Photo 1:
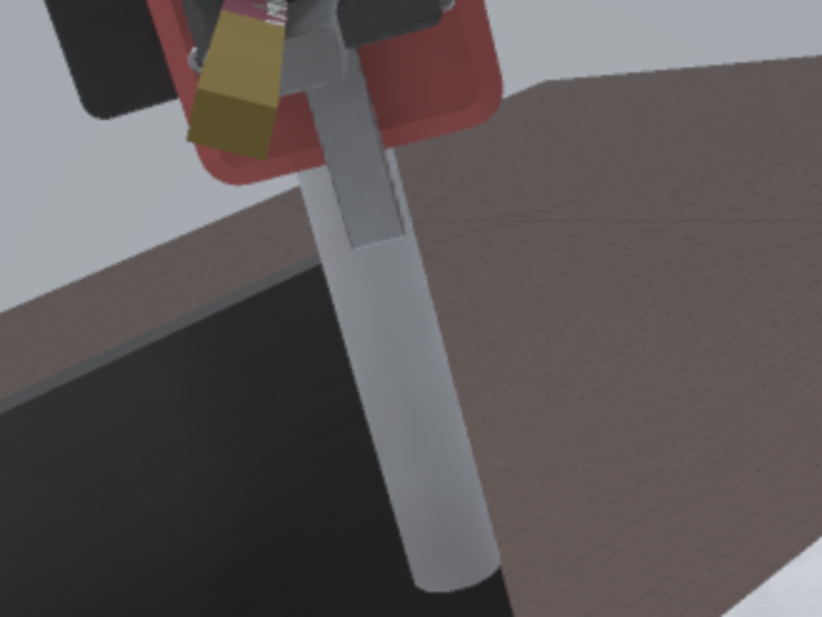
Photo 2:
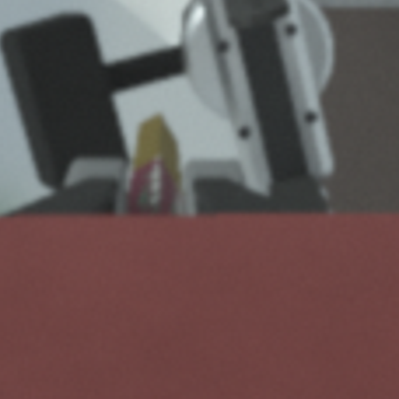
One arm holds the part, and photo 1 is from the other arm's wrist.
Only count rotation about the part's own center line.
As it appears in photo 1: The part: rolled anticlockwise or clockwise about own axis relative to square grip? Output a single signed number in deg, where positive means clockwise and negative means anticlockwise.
29

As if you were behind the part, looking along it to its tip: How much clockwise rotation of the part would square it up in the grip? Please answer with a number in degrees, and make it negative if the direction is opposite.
29

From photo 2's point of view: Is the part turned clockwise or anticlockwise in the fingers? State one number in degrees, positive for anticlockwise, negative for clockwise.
29
